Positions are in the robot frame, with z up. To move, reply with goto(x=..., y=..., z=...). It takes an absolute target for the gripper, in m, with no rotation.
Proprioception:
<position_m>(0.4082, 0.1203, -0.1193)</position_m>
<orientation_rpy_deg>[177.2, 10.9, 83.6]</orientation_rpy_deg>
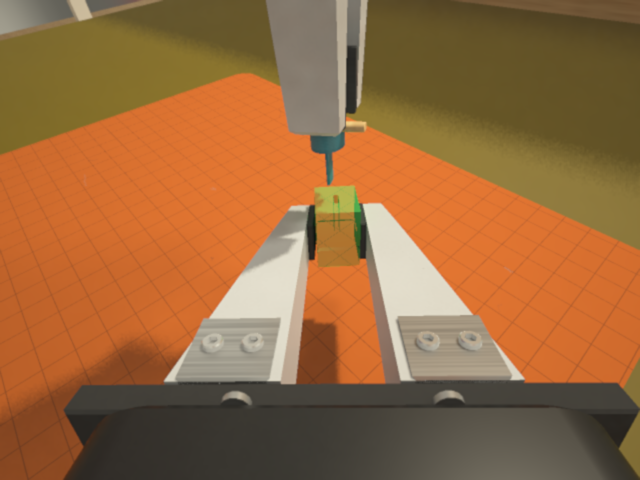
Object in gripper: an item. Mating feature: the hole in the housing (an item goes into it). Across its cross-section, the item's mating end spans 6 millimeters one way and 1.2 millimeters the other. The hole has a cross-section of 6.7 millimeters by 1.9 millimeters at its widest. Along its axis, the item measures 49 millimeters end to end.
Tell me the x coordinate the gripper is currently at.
0.4082 m
